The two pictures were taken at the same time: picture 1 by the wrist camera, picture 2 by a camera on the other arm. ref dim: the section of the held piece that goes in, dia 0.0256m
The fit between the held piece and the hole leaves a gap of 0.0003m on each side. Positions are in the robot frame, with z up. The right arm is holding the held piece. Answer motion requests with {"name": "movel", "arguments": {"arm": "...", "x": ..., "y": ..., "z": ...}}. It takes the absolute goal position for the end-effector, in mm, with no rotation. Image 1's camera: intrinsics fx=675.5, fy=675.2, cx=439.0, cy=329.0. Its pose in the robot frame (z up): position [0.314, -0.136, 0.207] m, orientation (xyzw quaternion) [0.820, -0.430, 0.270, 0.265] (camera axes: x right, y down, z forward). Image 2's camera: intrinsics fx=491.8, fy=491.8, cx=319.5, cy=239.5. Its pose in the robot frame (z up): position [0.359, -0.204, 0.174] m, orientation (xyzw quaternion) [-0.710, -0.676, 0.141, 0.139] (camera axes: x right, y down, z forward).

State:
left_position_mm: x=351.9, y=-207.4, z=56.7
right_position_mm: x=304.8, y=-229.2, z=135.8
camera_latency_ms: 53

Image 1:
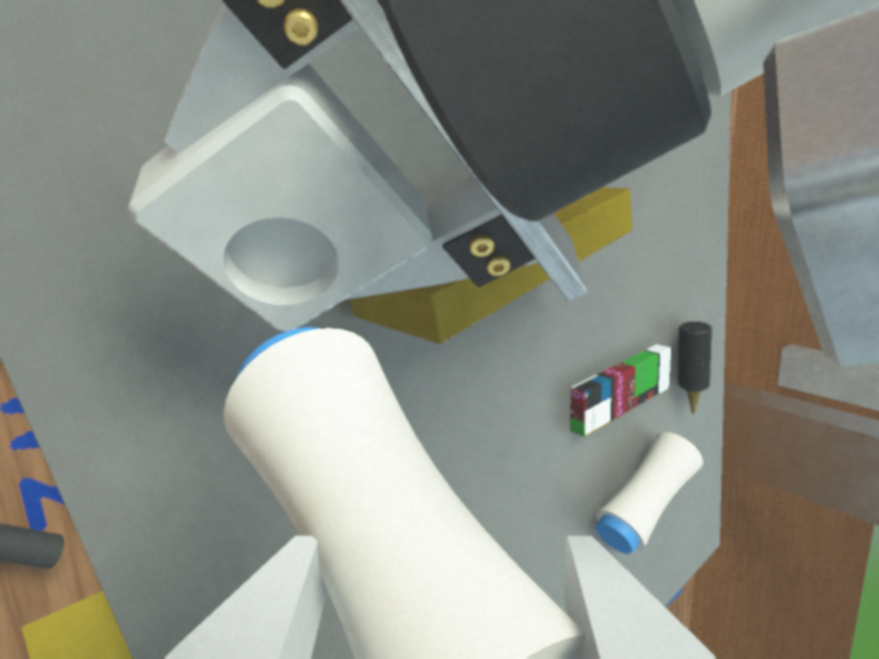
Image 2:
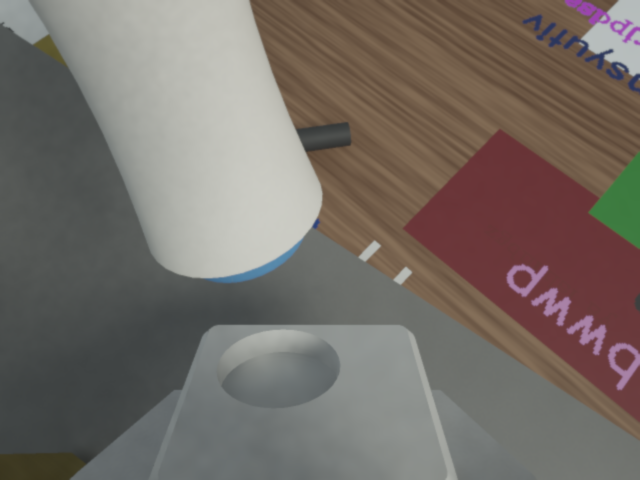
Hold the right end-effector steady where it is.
{"name": "movel", "arguments": {"arm": "right", "x": 304.8, "y": -229.2, "z": 135.8}}
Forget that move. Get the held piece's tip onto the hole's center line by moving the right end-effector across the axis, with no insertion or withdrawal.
{"name": "movel", "arguments": {"arm": "right", "x": 306.0, "y": -223.5, "z": 136.6}}
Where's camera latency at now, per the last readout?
53 ms
